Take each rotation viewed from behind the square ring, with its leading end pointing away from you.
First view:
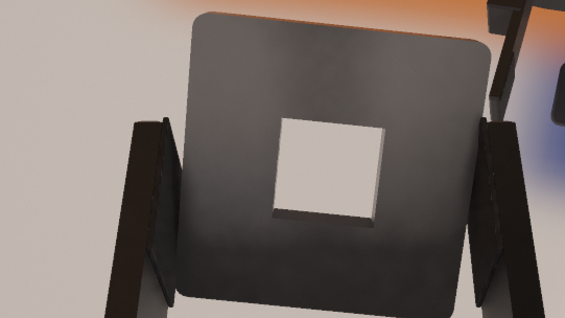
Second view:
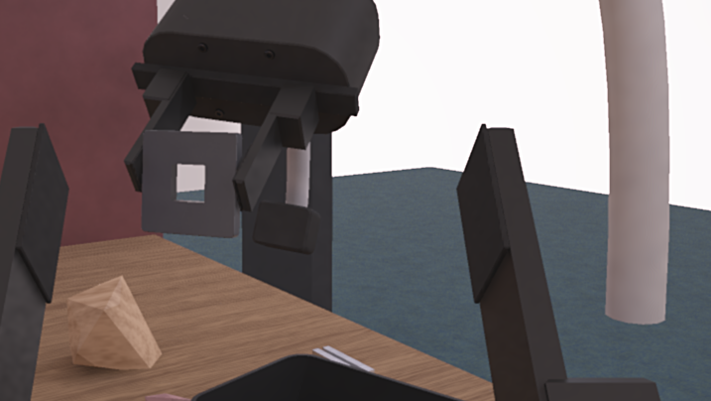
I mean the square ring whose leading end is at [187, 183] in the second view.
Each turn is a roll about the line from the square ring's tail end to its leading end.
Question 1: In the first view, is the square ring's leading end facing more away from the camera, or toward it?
away

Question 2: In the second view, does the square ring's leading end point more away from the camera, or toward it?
toward

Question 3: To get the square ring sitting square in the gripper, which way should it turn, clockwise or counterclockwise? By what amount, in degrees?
counterclockwise, 6°
